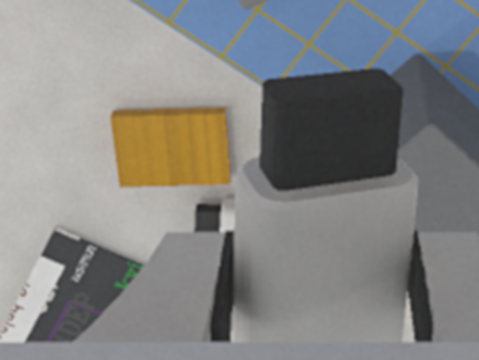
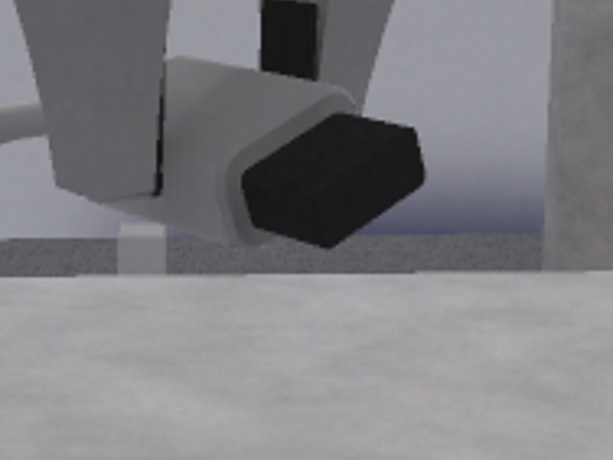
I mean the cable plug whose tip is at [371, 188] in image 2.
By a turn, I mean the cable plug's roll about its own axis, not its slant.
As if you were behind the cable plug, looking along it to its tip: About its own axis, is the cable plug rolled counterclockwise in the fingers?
No
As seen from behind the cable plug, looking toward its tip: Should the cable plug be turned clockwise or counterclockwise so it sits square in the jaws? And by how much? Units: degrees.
21° counterclockwise
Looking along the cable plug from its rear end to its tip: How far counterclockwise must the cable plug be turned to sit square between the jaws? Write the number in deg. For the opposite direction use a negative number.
21
